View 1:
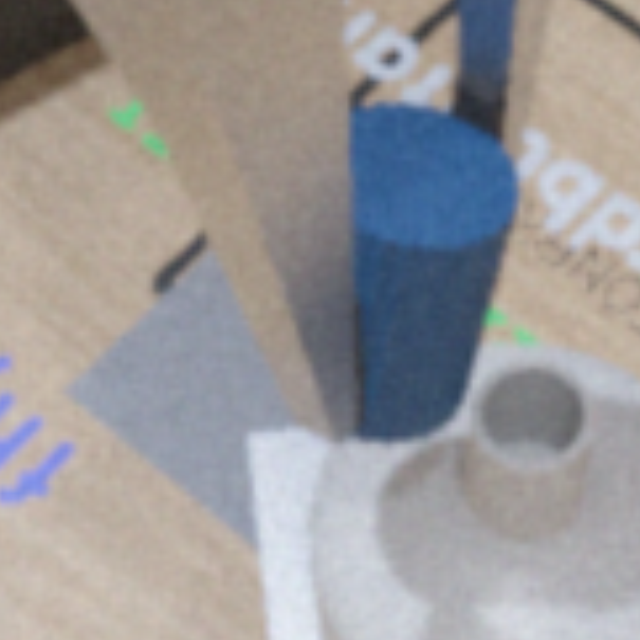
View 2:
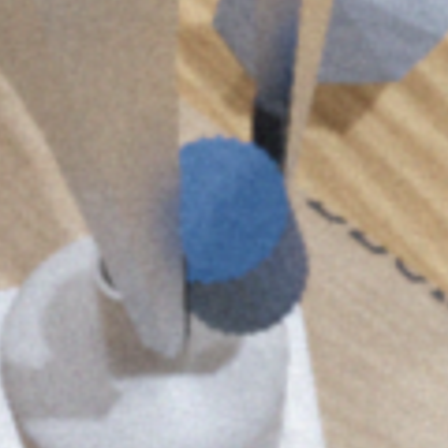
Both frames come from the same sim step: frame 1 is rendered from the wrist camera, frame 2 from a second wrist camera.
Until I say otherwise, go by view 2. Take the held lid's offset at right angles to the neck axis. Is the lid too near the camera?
Yes

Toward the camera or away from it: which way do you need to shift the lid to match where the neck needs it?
Away

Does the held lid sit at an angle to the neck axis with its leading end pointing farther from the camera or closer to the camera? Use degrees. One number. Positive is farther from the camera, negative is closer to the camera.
13.3

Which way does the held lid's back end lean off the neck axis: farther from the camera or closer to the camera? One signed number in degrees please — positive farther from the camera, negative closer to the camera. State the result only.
-13.3

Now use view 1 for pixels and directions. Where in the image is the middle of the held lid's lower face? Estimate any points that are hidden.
(374, 372)

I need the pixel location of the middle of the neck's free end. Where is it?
(532, 414)

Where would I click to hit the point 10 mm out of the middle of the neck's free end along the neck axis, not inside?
(538, 366)

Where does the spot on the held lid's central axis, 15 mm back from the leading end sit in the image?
(396, 268)

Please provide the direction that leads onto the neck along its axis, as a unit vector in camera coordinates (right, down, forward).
[0.00, 0.34, 0.94]

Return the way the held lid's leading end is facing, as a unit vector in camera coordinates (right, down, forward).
[-0.17, 0.54, 0.82]

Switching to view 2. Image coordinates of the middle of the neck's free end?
(134, 264)

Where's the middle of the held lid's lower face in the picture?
(243, 271)

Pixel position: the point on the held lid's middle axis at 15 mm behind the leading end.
(227, 239)

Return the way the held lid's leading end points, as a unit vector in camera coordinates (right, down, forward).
[0.17, 0.10, 0.98]

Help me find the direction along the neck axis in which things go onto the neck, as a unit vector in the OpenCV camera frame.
[0.00, 0.34, 0.94]

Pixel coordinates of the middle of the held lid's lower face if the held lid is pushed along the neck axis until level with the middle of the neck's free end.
(243, 282)

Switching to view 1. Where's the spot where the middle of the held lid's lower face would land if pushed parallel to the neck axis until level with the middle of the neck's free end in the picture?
(375, 387)

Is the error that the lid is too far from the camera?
Yes

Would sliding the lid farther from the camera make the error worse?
Yes
